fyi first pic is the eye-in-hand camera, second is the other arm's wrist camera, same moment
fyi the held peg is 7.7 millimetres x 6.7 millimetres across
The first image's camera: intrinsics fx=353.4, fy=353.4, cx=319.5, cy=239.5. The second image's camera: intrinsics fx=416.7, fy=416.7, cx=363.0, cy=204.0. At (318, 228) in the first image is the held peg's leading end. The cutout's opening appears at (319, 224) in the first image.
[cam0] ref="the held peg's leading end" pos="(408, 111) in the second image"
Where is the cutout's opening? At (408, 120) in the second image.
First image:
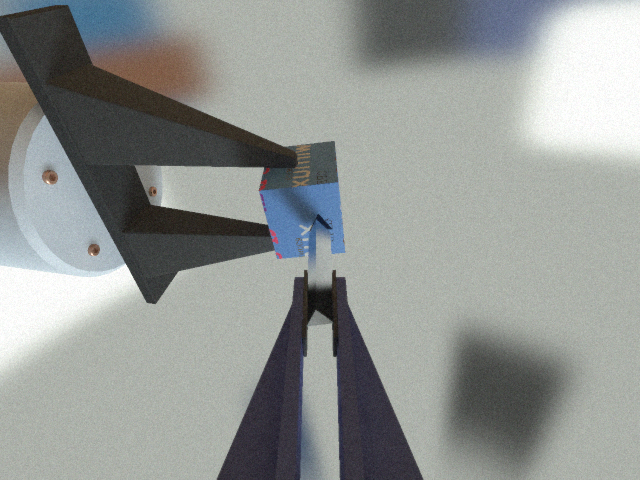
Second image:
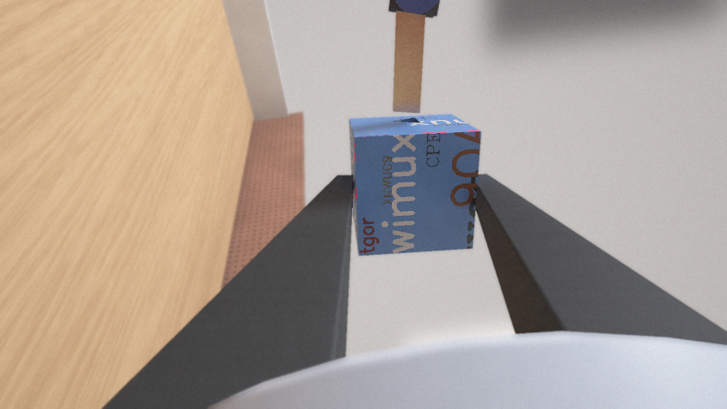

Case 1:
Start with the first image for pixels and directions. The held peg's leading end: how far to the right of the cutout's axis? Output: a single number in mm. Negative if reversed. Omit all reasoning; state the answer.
-0.6
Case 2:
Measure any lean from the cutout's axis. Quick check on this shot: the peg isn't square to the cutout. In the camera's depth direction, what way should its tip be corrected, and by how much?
Away from the camera, 2.2°
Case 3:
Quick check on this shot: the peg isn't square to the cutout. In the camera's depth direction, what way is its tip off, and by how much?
Toward the camera, 2.2°
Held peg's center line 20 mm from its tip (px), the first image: (318, 271)
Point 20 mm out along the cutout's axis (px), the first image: (320, 263)
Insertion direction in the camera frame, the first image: [0.00, -0.64, 0.77]
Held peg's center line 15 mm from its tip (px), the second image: (411, 53)
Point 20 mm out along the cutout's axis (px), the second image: (409, 43)
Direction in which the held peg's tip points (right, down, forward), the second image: [-0.01, 0.93, 0.36]
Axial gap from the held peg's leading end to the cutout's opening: 2.6 mm
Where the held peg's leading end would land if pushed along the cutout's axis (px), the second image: (408, 121)
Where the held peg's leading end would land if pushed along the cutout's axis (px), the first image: (318, 224)
